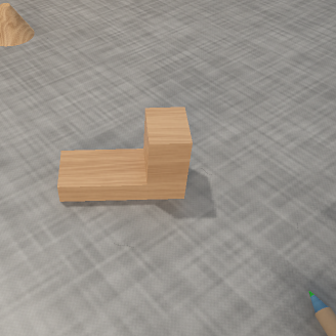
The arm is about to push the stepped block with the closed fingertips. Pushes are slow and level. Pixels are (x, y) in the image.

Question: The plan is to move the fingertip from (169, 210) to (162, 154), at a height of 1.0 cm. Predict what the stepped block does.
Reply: It slides, and turns counterclockwise by about 40° (seen from above).
